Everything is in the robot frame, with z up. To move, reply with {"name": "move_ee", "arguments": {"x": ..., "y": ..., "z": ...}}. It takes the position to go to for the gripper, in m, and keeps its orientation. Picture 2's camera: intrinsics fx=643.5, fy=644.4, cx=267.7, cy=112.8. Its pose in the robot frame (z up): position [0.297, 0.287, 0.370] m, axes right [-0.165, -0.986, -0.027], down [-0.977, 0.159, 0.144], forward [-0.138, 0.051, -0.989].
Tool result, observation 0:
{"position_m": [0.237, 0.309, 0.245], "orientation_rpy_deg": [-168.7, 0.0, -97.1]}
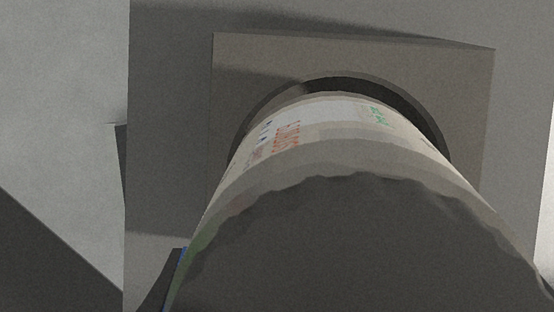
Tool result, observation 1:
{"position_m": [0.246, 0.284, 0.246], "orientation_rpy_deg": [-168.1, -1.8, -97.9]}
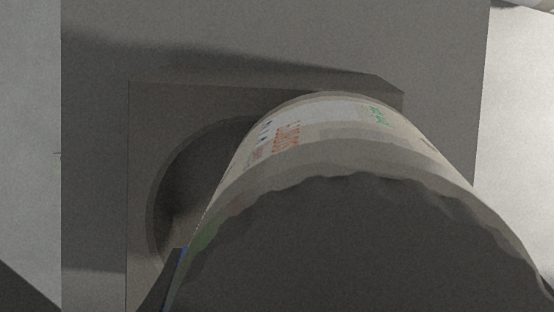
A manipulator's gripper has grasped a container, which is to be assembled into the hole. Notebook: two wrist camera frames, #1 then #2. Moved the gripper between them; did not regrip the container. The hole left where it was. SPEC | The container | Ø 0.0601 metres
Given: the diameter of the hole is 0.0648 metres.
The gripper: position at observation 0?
[0.237, 0.309, 0.245]
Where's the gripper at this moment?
[0.246, 0.284, 0.246]
